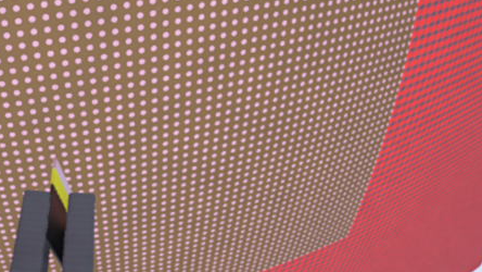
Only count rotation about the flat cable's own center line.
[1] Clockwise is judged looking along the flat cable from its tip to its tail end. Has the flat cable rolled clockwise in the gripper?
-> Yes
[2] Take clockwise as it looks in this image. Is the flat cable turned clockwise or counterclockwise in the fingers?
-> Counterclockwise
